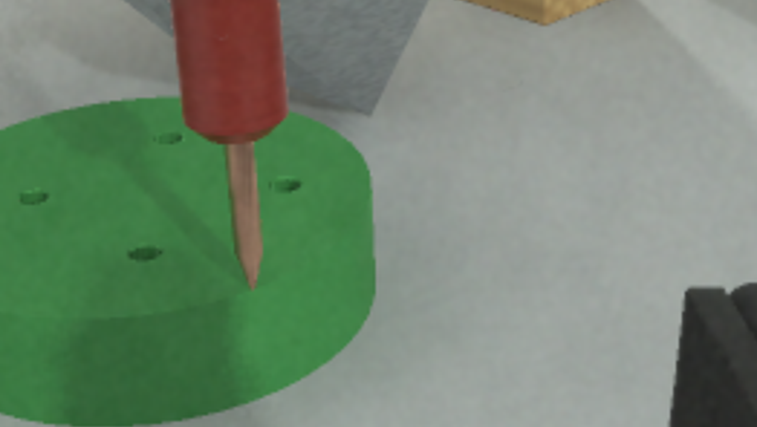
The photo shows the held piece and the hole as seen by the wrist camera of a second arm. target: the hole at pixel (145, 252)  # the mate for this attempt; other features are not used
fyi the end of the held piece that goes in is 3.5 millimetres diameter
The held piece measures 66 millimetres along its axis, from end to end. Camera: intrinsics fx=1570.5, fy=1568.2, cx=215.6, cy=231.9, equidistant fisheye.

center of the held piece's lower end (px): [252, 289]
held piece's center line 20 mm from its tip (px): [237, 136]
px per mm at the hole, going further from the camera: 3.7
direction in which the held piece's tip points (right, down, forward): [0.10, 0.90, 0.43]
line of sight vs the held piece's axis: 62 degrees
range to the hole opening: 20.0 cm

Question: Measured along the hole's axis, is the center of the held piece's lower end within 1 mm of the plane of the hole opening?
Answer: yes
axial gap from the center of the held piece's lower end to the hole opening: 0.2 mm
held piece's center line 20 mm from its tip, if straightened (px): [239, 139]

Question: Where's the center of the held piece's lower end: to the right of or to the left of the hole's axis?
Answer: right

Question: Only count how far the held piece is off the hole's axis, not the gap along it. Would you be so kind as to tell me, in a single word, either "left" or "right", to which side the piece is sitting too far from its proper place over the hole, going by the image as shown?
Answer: right

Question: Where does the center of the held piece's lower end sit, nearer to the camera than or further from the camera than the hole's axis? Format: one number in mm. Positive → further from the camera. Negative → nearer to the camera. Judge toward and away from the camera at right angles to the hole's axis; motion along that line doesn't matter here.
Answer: -12.6
